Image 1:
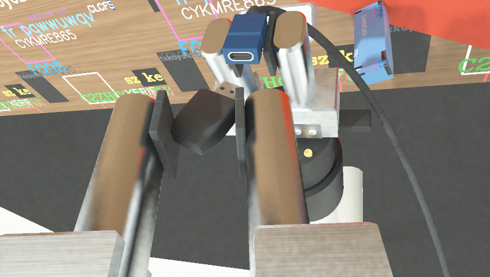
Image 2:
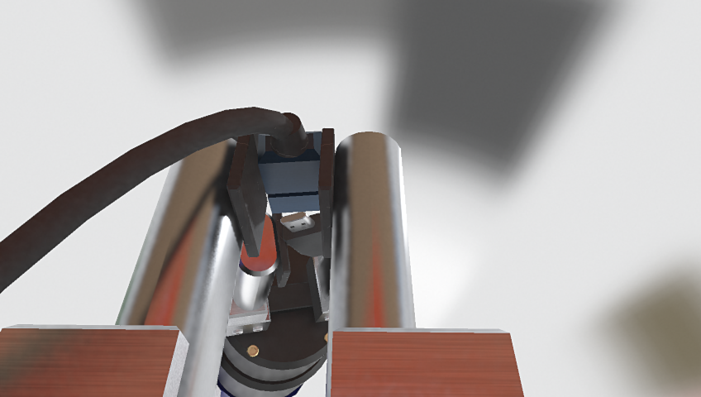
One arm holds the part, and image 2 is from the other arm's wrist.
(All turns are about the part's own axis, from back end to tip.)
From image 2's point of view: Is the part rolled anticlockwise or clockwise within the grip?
Clockwise
